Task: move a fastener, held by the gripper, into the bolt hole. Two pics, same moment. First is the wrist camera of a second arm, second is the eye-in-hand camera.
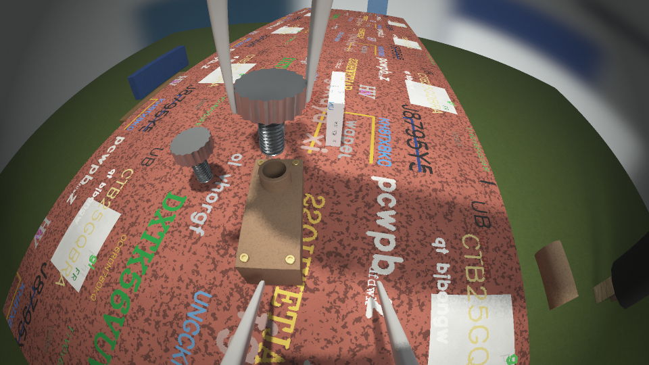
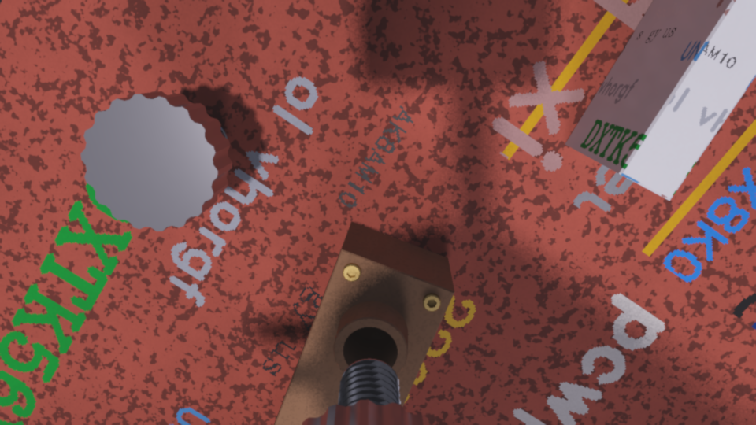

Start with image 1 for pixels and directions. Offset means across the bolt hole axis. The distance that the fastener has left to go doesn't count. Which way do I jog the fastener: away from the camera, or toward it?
toward

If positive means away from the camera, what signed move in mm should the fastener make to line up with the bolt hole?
-1 mm

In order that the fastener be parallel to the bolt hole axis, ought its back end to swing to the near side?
no

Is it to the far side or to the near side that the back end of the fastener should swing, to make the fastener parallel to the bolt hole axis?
far side

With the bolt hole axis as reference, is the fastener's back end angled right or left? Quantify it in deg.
right, 4°

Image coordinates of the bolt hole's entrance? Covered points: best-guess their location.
(274, 169)

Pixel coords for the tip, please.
(272, 148)

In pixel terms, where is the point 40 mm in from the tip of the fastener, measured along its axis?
(270, 92)

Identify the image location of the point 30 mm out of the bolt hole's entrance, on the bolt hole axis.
(268, 133)

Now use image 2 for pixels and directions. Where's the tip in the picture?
(369, 382)

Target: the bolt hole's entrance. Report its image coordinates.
(370, 351)

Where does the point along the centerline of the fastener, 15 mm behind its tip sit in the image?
(368, 419)

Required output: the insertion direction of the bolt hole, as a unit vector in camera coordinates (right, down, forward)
[0.06, -0.25, 0.97]

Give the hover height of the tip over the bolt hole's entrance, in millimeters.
18 mm

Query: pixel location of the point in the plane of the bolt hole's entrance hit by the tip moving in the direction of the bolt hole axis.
(373, 349)

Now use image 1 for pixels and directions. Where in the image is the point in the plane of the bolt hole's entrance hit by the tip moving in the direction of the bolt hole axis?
(275, 168)

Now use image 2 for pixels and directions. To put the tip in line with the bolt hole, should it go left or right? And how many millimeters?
left, 1 mm

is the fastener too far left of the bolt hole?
no
